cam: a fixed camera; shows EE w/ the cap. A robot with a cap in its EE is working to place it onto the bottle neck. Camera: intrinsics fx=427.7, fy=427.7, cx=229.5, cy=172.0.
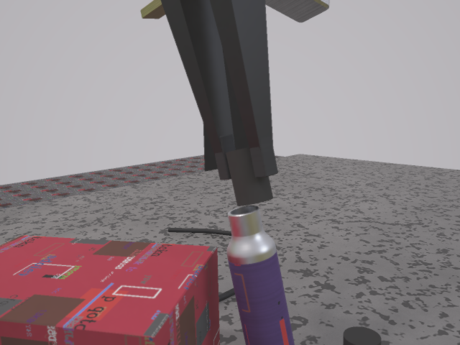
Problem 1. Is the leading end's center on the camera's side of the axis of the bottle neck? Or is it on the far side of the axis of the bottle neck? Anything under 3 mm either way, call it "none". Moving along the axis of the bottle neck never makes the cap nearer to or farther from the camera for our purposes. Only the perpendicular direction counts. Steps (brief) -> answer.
Leading end at x=255, y=202, bottle neck at x=243, y=210
Gap along the axis ≈ 1.7 mm
Pushed straight on, it lands at x=255, y=204
Its miss has a component of 2.9 px away from the camera
Scale that way ≈ 0.45 px/mm
Offset = 2.9 / 0.45 = 6.4 mm
So: far side
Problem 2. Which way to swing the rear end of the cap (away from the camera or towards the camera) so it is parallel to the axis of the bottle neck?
towards
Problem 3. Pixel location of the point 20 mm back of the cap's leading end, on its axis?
x=247, y=167
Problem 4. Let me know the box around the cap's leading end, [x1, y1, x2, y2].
[237, 198, 273, 206]
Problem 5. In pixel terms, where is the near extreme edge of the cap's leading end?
x=255, y=203
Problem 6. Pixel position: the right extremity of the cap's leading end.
x=273, y=198
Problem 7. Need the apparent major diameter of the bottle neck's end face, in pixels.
32
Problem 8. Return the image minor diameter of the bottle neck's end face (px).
8
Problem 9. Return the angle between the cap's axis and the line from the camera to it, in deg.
85
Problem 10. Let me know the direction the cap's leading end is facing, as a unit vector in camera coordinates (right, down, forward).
[0.21, 0.98, 0.01]
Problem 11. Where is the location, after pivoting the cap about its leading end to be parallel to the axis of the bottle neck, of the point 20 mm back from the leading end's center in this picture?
x=248, y=167
